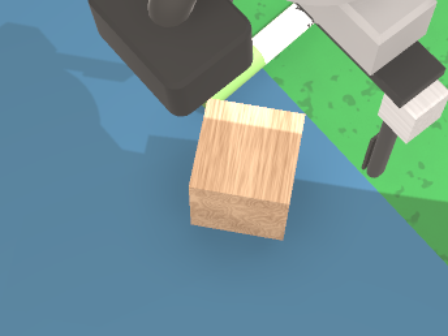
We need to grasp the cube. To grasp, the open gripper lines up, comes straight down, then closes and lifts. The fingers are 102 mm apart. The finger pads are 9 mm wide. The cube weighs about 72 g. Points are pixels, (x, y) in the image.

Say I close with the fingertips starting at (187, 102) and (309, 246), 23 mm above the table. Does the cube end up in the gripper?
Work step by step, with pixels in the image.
Way in: clear.
The fingers overlap it by 26 mm from their tips.
Width at the pads: 68 mm
Once gripped, the pads press on it head-on.
Weight: about 72 g
Center of mass: (246, 171), 2 mm horizontally from the middle of where it's gripped
The pads can hold that.
Answer: Yes.
